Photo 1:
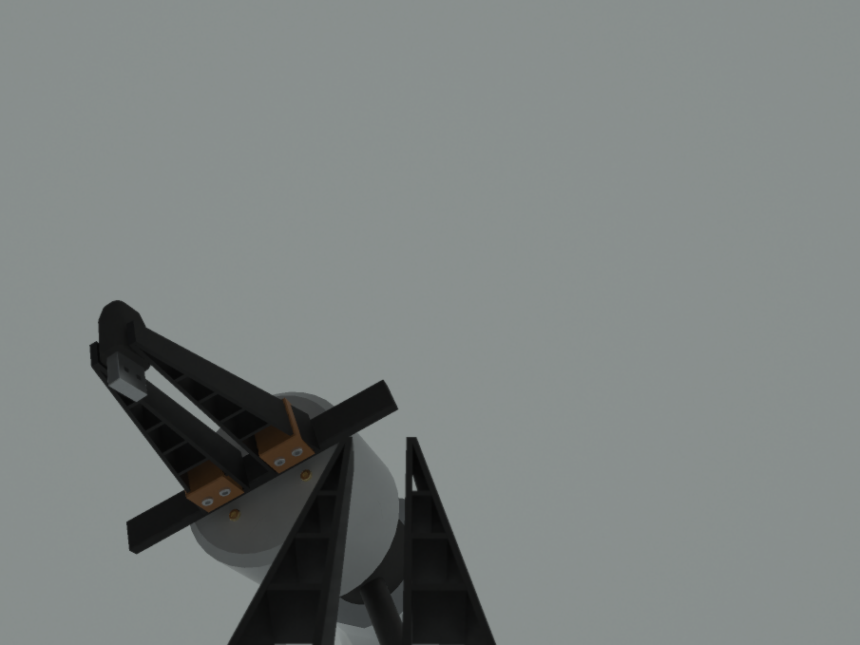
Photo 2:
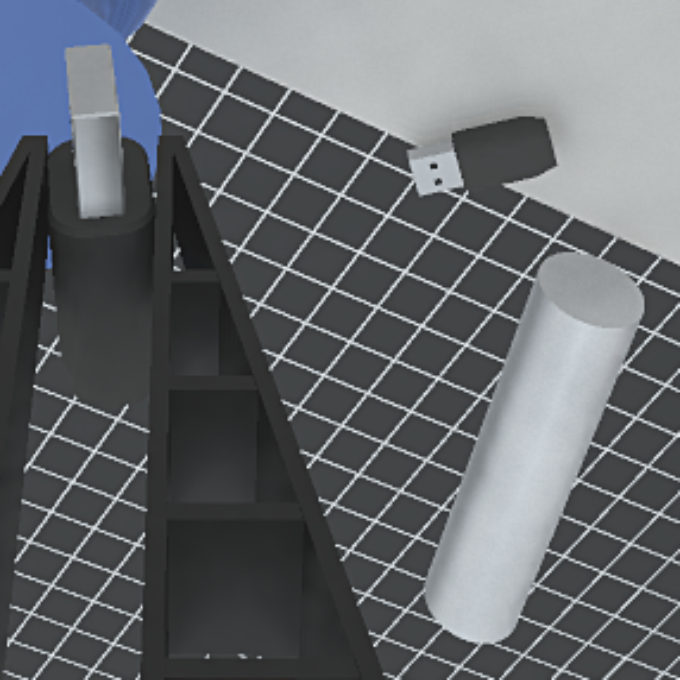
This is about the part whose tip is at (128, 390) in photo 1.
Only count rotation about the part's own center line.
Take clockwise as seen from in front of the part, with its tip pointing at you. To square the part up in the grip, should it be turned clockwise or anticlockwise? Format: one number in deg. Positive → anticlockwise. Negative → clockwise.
-7
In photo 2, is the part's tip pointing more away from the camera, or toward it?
toward
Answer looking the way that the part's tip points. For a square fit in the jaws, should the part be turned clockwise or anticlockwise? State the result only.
anticlockwise
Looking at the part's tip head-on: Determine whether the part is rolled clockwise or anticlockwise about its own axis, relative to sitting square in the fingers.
anticlockwise
